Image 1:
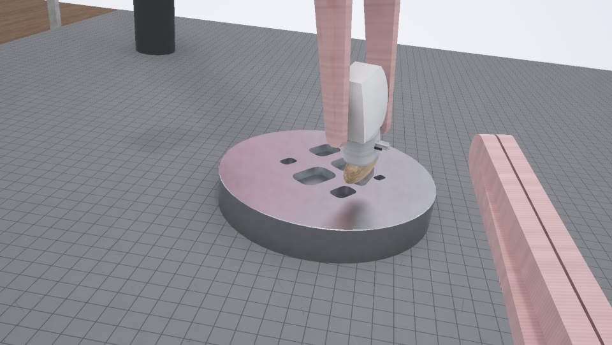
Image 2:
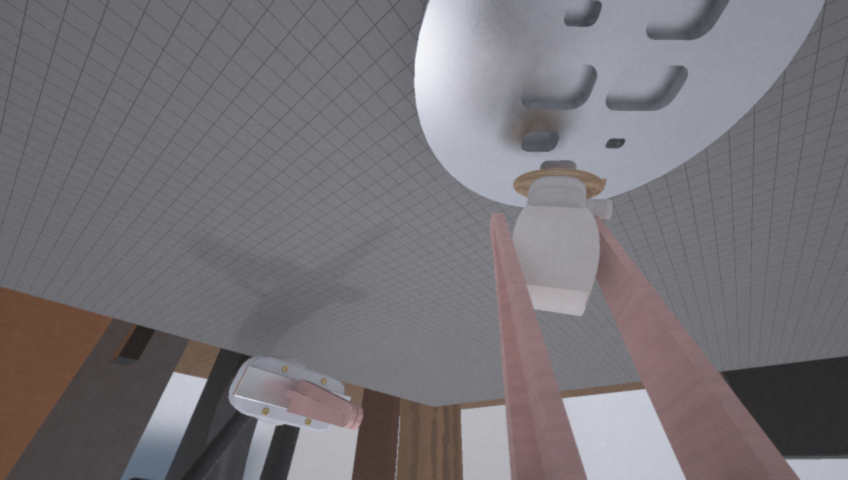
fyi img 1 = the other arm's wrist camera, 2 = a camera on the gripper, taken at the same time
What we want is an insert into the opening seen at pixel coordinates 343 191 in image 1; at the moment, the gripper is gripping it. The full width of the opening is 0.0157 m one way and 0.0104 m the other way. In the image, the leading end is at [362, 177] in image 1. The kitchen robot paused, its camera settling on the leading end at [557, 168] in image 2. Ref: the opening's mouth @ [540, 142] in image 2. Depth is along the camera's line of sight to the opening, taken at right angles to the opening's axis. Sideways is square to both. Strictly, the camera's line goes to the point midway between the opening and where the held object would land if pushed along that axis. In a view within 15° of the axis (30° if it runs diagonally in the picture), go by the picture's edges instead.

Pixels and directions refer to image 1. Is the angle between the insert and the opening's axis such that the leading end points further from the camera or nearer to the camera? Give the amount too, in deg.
12° further

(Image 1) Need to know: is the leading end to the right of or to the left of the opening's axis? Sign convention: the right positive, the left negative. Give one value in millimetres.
10

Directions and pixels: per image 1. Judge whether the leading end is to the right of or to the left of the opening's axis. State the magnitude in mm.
10 mm right
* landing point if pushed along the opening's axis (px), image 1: [360, 192]

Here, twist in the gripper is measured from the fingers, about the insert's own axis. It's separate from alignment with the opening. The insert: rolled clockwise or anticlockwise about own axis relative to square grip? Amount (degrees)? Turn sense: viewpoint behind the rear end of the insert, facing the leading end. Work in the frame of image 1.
13° anticlockwise

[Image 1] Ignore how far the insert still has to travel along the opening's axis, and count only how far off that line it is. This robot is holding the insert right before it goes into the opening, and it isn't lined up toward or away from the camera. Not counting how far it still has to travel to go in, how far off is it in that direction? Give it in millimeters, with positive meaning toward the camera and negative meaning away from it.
-2 mm

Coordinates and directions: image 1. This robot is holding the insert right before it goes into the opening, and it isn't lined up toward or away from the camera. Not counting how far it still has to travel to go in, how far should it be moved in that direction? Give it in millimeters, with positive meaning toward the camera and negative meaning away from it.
+2 mm
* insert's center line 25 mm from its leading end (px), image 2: [555, 208]
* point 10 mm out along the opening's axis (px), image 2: [544, 156]

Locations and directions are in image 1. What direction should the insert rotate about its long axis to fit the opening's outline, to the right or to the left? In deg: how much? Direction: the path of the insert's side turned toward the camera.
13° left

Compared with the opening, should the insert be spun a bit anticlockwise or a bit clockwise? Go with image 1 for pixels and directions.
clockwise
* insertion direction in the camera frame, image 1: [-0.09, 0.89, 0.44]
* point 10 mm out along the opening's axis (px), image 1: [345, 176]
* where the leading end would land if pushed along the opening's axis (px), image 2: [552, 154]

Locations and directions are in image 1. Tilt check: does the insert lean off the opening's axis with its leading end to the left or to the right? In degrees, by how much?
9° right

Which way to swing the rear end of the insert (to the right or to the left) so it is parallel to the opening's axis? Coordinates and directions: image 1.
right
